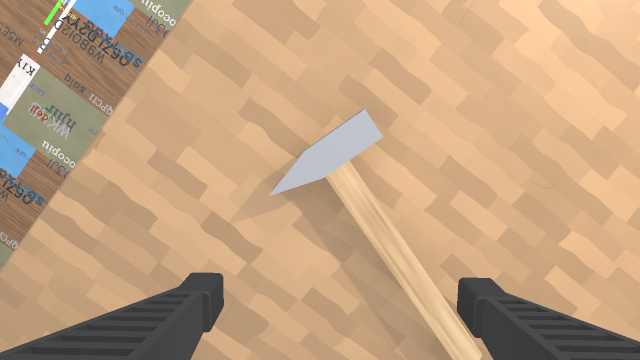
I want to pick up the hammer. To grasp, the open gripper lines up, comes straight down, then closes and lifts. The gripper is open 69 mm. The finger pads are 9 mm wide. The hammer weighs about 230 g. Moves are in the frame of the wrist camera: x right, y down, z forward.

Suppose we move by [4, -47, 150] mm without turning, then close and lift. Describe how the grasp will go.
It's held firmly, and lifts cleanly.
